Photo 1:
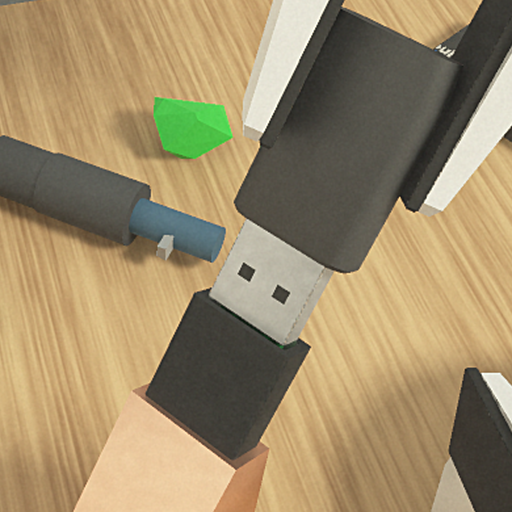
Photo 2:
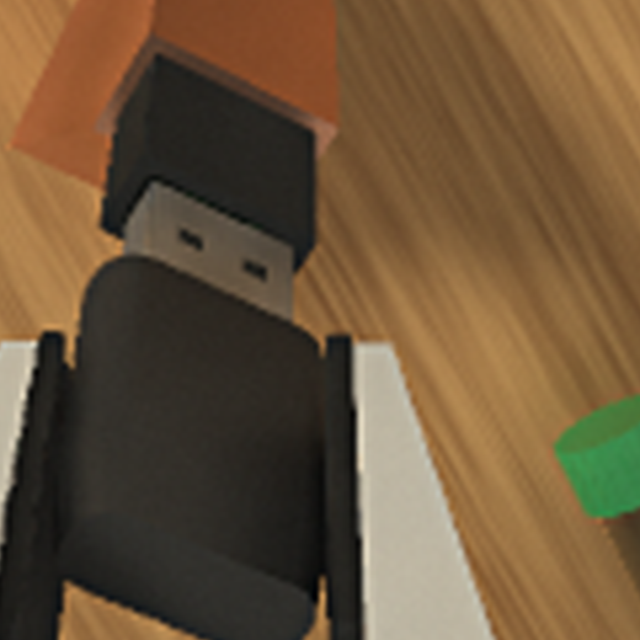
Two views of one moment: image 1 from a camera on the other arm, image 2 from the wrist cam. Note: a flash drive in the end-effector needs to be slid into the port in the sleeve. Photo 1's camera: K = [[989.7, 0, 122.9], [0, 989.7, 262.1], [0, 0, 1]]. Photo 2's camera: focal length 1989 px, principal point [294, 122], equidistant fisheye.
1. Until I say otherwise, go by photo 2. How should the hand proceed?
It's lined up and straight, so push it straight in.
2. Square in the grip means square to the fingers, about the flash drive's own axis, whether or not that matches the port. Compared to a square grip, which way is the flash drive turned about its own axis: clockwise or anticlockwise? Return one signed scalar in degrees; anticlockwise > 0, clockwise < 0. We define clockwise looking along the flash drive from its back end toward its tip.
-30
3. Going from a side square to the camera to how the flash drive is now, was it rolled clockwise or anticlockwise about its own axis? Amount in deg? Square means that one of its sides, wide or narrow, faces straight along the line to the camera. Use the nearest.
clockwise, 25°
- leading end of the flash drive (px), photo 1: [251, 318]
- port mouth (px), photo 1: [252, 320]
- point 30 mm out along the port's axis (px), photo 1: [362, 108]
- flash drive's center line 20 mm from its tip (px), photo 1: [322, 181]
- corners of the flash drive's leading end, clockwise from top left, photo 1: [206, 296], [222, 291], [297, 340], [282, 347]
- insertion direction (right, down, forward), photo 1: [-0.38, 0.85, 0.37]
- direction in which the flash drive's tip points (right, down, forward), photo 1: [-0.38, 0.85, 0.37]
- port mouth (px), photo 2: [208, 233]
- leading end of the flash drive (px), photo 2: [210, 235]
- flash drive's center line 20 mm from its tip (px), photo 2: [199, 396]
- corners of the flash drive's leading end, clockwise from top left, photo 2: [153, 178], [295, 246], [265, 290], [125, 223]
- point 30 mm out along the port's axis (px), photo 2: [190, 489]
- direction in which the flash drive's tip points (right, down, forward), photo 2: [0.00, -0.48, 0.87]
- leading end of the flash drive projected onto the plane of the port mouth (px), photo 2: [210, 234]
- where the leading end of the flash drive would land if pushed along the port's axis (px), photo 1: [251, 319]
